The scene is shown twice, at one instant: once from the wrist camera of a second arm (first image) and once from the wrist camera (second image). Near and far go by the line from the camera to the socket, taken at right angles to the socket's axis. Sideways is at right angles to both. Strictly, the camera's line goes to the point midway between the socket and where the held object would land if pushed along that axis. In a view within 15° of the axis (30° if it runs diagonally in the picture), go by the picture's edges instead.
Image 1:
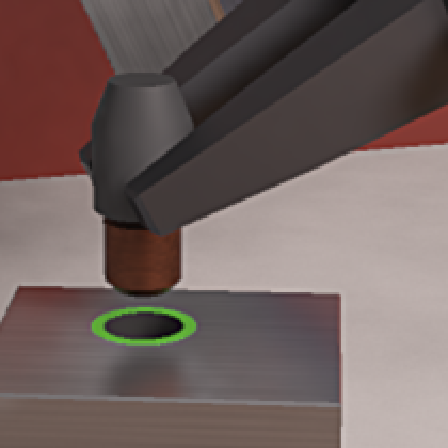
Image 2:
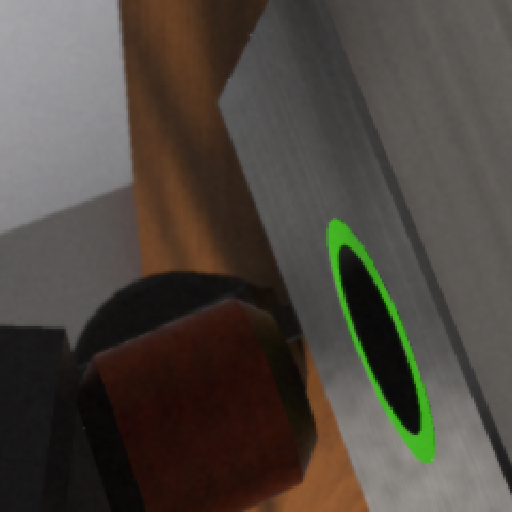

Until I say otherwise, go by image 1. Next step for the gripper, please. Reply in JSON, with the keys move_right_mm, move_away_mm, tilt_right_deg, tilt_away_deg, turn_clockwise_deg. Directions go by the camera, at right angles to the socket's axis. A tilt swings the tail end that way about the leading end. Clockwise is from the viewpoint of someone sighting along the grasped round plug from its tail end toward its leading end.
{"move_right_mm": 0.0, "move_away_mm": 0.0, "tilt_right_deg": 0, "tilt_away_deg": 0, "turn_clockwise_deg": 0}
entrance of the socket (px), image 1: (143, 325)
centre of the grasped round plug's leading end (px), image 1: (143, 288)
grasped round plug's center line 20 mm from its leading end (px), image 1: (142, 170)
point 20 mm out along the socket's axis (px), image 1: (142, 211)
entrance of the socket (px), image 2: (378, 338)
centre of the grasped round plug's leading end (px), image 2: (291, 377)
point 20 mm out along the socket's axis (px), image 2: (106, 459)
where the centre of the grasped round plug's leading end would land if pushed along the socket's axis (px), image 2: (378, 338)
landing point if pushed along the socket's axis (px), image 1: (143, 325)
